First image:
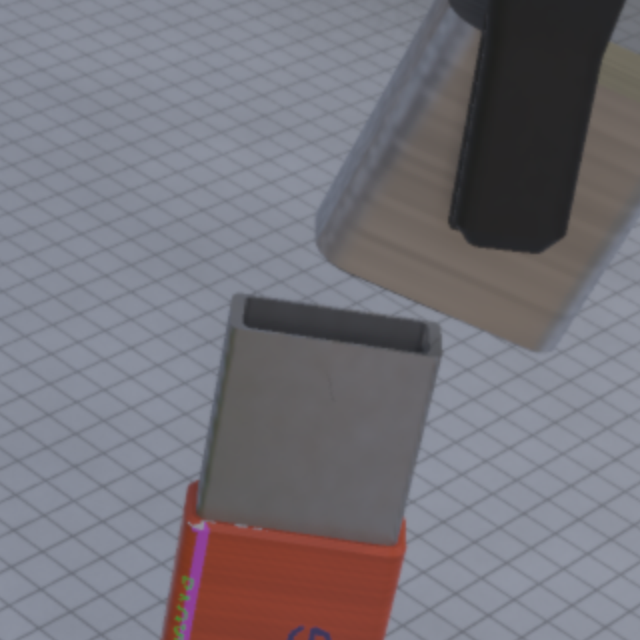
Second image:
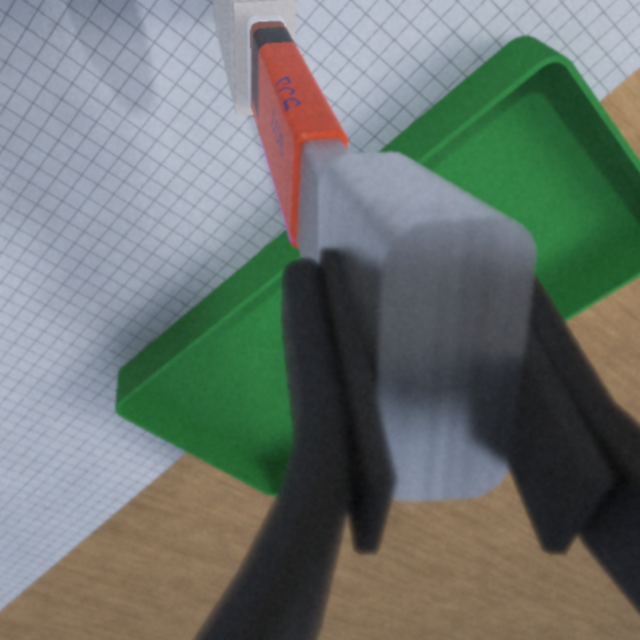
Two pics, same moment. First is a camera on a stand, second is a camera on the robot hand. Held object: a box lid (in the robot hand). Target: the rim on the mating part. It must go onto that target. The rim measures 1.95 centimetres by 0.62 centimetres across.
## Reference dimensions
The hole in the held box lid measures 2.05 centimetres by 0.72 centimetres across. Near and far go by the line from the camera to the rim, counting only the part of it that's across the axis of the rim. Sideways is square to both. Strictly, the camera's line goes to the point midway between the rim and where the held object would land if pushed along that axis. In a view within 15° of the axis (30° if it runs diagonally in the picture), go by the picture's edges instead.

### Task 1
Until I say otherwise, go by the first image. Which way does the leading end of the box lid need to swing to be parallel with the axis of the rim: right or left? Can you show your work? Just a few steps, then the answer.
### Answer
Leading end at (433, 282)
10 mm back along its center line: (487, 194)
If it were straight, that would be at (456, 186)
The difference has a component of 31.8 px right
At about 11.39 px/mm, that's 31.8 / 11.39 = 2.8 mm
Its tail end leans asin(2.8 / 10) = 16° that way, so its leading end points left
=> right

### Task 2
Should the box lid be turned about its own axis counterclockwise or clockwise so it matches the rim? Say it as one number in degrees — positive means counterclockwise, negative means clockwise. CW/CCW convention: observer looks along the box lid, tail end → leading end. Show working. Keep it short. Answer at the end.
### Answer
Across its leading end, its midline runs from (313, 230) to (552, 333)
Matched to the rim, that would run from (313, 230) to (552, 333)
So it's rolled about 0°
=> 0

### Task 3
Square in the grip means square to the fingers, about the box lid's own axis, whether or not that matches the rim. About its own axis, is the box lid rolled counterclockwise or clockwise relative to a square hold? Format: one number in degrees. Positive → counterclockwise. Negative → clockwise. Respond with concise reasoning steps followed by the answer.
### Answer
Across its leading end, its midline runs from (313, 230) to (552, 333)
Square in the fingers, that would run from (313, 229) to (552, 334)
So it's rolled about 1° counterclockwise
=> 1

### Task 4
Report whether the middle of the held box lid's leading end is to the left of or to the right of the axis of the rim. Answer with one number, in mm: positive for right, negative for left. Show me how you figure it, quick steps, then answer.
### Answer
Leading end at (433, 282), rim at (336, 324)
Gap along the axis ≈ 5.5 mm
Pushed straight on, it lands at (422, 333)
Its miss has a component of 85.4 px right
Scale that way ≈ 10.96 px/mm
Offset = 85.4 / 10.96 = 7.8 mm
=> 7.8

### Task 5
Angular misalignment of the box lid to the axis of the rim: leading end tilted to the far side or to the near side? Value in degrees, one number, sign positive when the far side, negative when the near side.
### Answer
-4

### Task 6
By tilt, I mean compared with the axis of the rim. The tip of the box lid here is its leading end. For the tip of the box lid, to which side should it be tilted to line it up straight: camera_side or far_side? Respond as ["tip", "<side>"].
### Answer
["tip", "far_side"]

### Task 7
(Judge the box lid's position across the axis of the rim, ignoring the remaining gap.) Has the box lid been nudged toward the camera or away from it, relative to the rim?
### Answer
Away from it

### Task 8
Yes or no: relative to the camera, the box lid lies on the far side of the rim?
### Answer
Yes

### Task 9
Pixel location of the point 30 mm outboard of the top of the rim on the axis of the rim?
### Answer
(398, 28)

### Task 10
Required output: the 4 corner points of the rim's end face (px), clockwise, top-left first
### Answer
(232, 291), (440, 322), (443, 358), (229, 327)

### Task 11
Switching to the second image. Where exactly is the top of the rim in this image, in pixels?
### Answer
(352, 280)

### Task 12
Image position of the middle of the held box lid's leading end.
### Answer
(364, 257)

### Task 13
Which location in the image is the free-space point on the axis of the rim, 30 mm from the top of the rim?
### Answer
(434, 487)

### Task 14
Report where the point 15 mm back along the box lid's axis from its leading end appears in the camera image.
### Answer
(406, 312)

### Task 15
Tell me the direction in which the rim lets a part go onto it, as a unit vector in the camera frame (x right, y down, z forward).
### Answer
[-0.05, -0.58, 0.81]

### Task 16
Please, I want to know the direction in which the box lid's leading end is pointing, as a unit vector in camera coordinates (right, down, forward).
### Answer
[-0.01, -0.33, 0.94]

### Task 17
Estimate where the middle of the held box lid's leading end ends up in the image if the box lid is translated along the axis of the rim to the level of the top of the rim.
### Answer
(352, 230)
